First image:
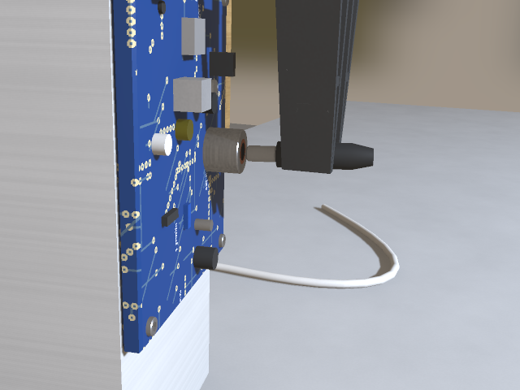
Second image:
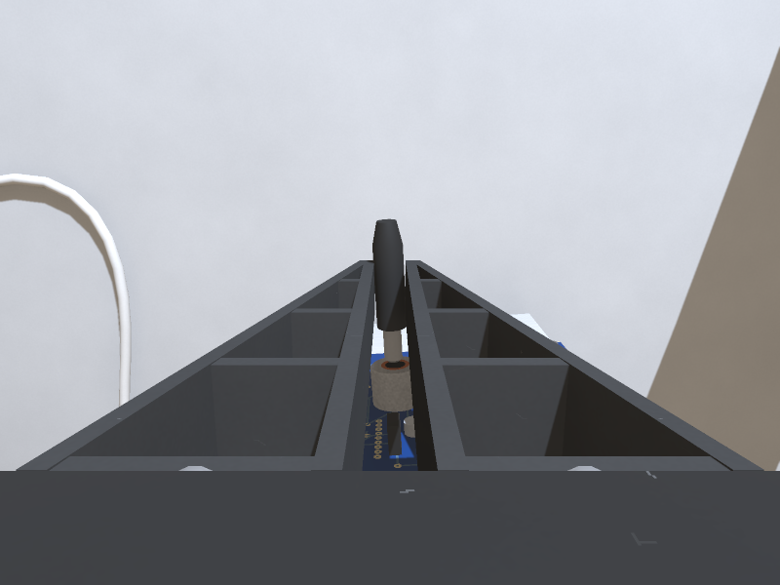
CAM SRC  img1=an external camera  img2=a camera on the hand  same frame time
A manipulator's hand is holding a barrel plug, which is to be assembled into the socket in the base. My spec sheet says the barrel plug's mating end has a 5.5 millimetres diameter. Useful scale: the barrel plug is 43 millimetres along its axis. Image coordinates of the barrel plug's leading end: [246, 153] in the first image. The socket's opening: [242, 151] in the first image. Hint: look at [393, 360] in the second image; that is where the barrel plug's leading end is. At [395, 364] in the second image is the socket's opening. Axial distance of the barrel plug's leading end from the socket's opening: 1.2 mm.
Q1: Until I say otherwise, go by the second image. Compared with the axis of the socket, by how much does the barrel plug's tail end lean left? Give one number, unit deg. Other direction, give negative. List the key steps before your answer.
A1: Tip at [393, 360]
30 mm back along its center line: [388, 264]
If it were straight, that would be at [386, 264]
The difference has a component of 1.9 px right
At about 3.42 px/mm, that's 1.9 / 3.42 = 0.6 mm
Its tail end leans asin(0.6 / 30) = 1° that way, so its tip points left
Answer: -1
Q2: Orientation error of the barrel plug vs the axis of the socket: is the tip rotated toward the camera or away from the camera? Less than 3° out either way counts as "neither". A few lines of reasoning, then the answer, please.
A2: Tip at [393, 360]
30 mm back along its center line: [388, 264]
If it were straight, that would be at [386, 264]
The difference has a component of 0.8 px toward the camera
At about 0.69 px/mm, that's 0.8 / 0.69 = 1.2 mm
Its tail end leans asin(1.2 / 30) = 2° that way, so its tip points away from the camera
Answer: neither
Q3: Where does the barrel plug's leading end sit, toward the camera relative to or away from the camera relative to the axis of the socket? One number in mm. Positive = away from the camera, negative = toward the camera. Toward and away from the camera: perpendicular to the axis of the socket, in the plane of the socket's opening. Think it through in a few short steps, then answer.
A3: The second image: tip at [393, 360], socket at [395, 364]
The first image: tip at [246, 153], socket at [242, 151]
Let g be the gap along the axis, d the offset away from the second image's camera, and s the offset to the right in the second image
s ≈ -0.4 mm
In the second image it looks 1.4 mm out along the axis: 0.93 g + 0.36 d = 1.4
In the first image it looks 0.5 mm across the axis (down is positive): 0.98 d + 0.21 s = 0.5
Solving: g = 1.3 mm, d = 0.6 mm
Answer: 0.6
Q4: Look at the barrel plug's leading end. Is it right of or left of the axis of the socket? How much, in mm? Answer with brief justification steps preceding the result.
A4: Tip at [393, 360], socket at [395, 364]
Gap along the axis ≈ 1.2 mm
Pushed straight in, it lands at [393, 363]
Its miss has a component of 1.2 px left
Scale that way ≈ 3.27 px/mm
Offset = 1.2 / 3.27 = 0.4 mm
Answer: 0.4 mm left
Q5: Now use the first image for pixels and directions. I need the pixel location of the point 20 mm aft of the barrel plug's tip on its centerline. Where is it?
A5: [304, 155]
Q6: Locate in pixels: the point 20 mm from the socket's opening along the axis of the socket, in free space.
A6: [300, 155]
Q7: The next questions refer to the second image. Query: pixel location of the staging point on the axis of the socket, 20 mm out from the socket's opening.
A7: [390, 301]
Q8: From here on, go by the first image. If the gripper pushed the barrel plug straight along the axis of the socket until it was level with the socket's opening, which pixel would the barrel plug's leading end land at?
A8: [242, 153]
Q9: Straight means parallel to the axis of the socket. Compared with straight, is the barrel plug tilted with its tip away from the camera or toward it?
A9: It's tilted with its tip away from the camera.
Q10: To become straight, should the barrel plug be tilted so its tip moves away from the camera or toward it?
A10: It should be tilted so its tip moves toward the camera.
